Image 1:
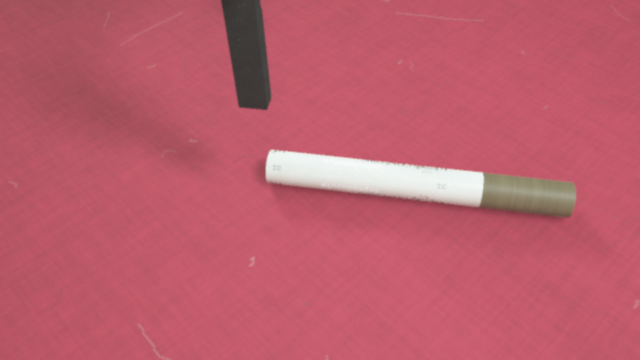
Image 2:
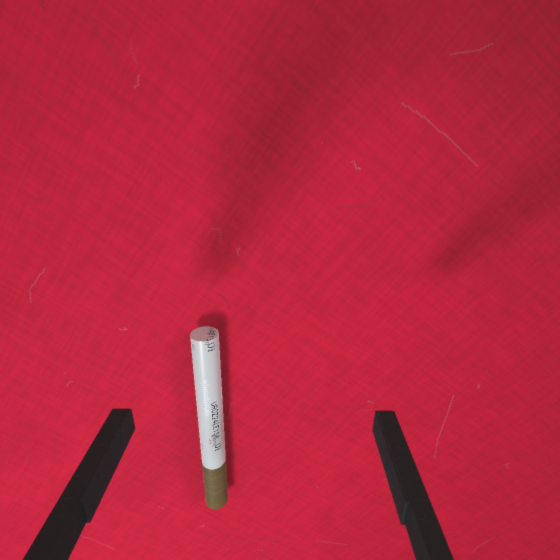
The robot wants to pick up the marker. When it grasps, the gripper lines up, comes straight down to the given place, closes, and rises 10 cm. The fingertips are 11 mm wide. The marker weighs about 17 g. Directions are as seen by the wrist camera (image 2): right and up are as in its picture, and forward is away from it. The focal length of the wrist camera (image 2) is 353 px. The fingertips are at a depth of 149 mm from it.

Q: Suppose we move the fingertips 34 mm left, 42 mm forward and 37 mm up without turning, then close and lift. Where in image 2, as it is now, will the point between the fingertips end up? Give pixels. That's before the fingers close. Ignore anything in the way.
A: (196, 319)

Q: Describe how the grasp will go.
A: The fingers miss it, and close on air.

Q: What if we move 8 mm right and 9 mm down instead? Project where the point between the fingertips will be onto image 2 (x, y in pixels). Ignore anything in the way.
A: (272, 440)

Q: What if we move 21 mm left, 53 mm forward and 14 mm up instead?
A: (224, 358)

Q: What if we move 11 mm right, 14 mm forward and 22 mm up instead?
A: (280, 359)

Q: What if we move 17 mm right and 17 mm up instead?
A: (292, 378)

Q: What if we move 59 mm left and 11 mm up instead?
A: (113, 392)

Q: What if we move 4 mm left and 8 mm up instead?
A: (244, 399)

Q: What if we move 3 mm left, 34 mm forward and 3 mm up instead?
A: (252, 387)
